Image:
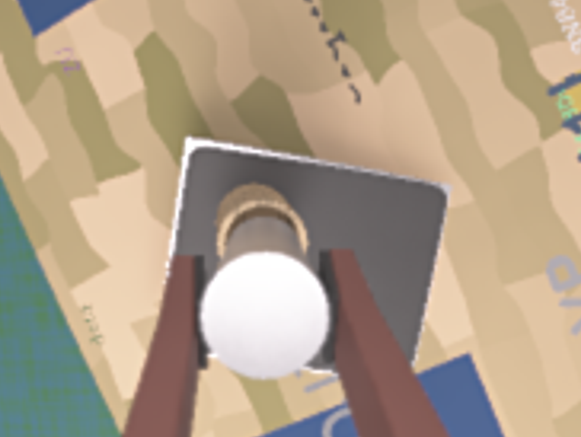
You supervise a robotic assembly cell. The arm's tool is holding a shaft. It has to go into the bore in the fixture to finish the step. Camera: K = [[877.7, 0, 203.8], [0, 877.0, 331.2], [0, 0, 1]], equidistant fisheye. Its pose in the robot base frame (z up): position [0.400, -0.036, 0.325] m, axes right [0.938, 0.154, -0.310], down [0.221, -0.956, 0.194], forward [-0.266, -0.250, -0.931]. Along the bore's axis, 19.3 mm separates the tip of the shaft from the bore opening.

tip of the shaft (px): (264, 254)
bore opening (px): (262, 244)
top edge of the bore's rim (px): (263, 205)
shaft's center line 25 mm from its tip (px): (264, 265)
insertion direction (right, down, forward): [0.00, -0.25, 0.97]
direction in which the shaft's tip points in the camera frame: [0.07, -0.19, 0.98]
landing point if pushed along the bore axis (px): (260, 243)
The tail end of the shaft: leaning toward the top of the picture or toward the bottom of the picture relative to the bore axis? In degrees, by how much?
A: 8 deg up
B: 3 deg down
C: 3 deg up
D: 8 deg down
C
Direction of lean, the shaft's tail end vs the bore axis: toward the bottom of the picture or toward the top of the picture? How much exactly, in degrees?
3 deg up
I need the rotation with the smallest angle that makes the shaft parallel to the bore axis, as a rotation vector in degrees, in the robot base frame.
[3, 4, -1]
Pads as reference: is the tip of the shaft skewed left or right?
right
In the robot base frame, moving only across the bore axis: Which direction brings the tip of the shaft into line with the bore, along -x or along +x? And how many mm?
1 mm +x
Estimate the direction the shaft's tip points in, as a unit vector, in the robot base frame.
[-0.24, -0.05, -0.97]
